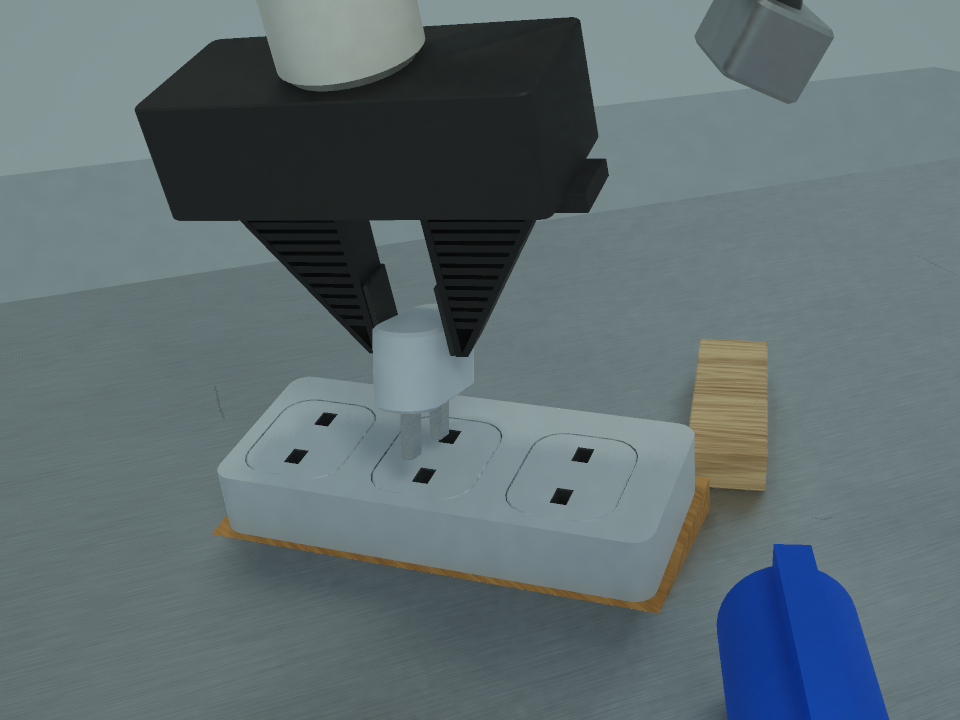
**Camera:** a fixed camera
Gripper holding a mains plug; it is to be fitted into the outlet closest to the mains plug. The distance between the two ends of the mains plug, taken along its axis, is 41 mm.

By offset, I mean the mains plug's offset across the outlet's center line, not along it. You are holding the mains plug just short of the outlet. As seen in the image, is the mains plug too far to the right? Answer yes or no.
No
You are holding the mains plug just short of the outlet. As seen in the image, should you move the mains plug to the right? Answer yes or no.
Yes
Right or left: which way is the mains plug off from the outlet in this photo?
It's off to the left.
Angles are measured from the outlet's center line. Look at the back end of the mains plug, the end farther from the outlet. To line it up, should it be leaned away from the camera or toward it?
Toward it
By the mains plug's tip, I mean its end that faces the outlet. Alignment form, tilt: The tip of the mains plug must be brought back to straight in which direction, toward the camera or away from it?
The tip must be brought back 17° away from the camera.
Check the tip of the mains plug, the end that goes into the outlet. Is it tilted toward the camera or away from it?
Toward the camera
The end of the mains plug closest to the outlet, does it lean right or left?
It leans left.
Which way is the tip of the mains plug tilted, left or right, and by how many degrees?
Left, 7 degrees
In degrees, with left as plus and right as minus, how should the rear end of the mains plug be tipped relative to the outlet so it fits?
+7°
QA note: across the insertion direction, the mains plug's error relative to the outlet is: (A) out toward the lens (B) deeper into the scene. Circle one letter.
A
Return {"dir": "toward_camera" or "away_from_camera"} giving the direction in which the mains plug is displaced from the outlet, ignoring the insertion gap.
{"dir": "toward_camera"}
